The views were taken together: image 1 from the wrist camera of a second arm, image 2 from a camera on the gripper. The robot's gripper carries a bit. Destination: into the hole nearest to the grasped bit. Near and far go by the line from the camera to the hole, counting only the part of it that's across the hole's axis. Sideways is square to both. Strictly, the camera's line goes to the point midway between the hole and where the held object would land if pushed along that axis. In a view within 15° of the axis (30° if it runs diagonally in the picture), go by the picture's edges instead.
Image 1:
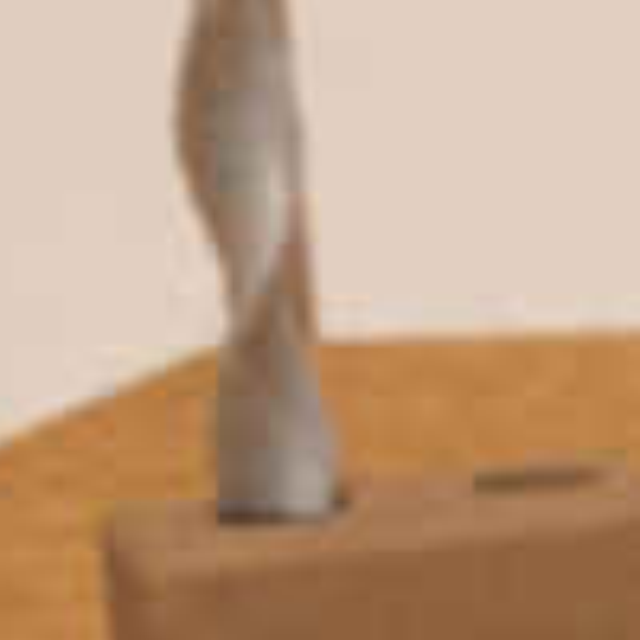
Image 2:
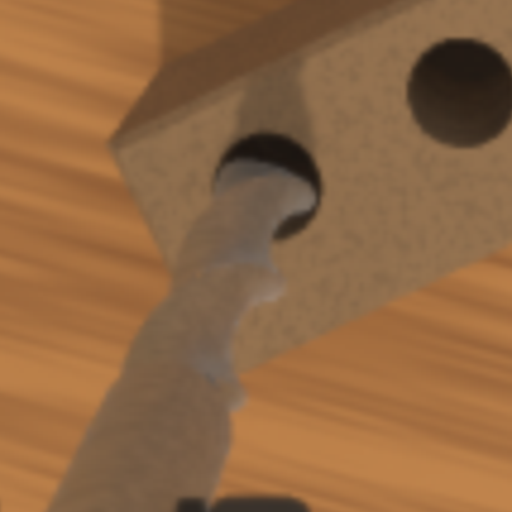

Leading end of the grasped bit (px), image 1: (278, 509)
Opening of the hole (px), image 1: (278, 511)
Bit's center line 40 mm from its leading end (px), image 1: (229, 32)
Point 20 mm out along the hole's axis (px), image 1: (254, 277)
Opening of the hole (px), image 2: (267, 187)
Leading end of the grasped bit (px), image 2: (267, 187)
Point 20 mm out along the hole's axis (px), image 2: (241, 248)
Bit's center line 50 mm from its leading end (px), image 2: (191, 365)
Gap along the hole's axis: 0 mm
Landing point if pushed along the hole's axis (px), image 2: (267, 186)
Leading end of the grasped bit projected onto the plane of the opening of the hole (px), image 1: (278, 510)
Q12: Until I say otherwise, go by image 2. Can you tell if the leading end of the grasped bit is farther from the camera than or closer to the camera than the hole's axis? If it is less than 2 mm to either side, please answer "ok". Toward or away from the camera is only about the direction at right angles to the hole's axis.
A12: ok
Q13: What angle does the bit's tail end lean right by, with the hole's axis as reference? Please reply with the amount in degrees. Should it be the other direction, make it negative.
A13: 0.0
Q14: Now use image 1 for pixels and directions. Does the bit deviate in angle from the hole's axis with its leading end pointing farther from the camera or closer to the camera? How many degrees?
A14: Farther, 0.1°
